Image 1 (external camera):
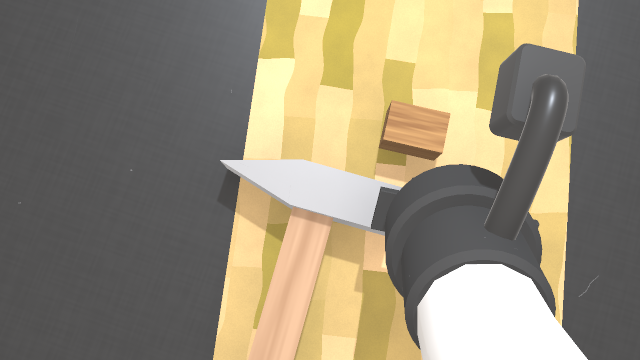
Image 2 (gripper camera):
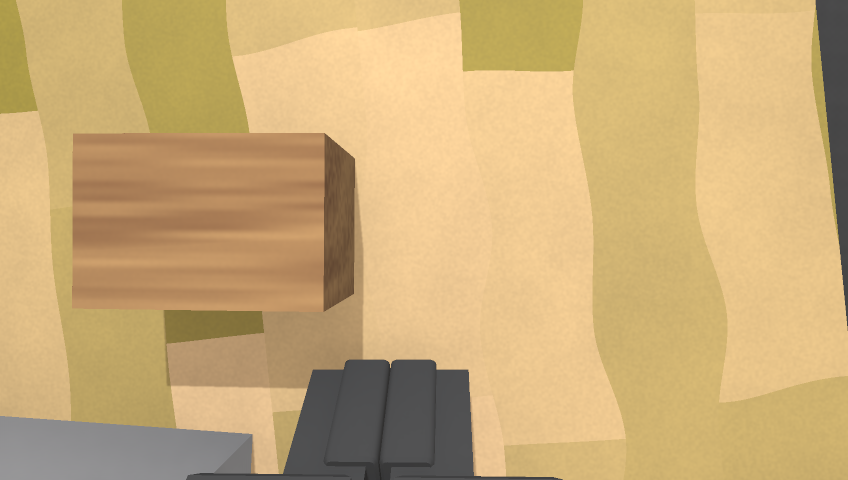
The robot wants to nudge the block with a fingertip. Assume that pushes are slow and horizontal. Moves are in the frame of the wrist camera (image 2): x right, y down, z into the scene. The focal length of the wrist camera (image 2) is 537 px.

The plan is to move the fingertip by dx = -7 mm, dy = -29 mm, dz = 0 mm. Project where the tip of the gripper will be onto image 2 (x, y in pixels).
[356, 234]

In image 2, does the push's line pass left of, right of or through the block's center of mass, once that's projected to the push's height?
Right of it

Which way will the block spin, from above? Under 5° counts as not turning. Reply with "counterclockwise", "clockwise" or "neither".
counterclockwise

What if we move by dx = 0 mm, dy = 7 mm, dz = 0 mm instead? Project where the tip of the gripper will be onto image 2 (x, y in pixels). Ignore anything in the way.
[393, 433]
